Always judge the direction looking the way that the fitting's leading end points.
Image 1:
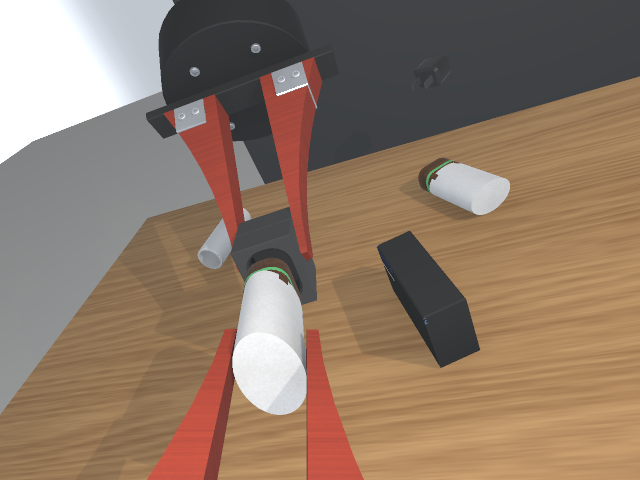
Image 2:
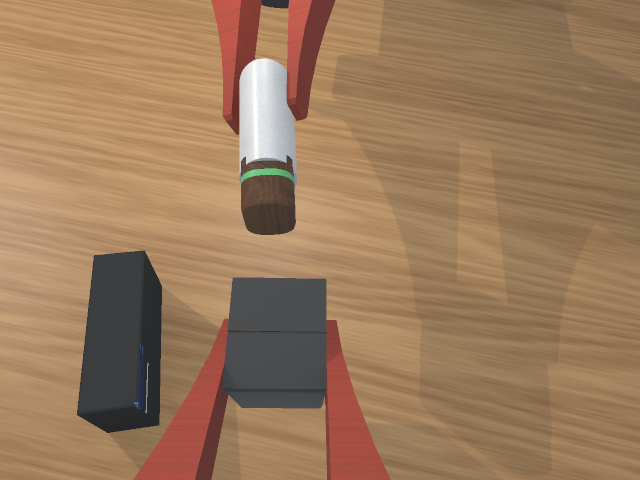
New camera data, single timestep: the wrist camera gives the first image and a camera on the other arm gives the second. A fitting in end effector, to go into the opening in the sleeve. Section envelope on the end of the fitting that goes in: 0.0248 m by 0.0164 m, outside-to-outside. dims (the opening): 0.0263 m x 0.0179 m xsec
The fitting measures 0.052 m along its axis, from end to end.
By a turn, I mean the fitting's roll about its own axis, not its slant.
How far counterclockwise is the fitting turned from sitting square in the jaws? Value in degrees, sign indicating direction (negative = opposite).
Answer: 21
